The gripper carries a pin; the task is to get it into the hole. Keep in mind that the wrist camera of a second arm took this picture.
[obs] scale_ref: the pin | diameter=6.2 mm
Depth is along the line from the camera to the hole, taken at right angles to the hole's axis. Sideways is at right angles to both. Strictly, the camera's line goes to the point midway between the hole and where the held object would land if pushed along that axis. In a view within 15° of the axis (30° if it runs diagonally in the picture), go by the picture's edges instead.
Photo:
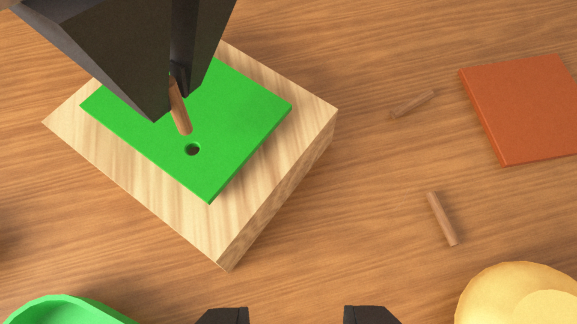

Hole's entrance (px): (192, 148)
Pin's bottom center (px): (185, 129)
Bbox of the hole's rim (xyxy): [185, 142, 199, 154]
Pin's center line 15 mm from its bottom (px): (177, 108)
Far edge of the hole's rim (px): (189, 143)
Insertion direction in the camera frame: [0.01, 0.42, 0.91]
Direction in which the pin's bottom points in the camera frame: [-0.03, 0.46, 0.89]
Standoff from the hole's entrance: 20 mm
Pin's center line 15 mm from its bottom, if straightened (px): (175, 110)
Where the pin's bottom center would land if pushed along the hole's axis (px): (196, 149)
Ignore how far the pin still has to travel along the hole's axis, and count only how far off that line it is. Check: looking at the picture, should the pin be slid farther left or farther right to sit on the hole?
Farther left
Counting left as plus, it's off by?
-1 mm
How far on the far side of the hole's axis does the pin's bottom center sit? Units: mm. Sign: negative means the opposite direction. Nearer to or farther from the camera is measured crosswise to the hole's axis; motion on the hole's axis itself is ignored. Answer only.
-2
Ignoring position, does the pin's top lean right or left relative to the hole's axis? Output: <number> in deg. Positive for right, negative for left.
+4
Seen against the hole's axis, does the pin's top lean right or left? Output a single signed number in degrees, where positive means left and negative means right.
-4
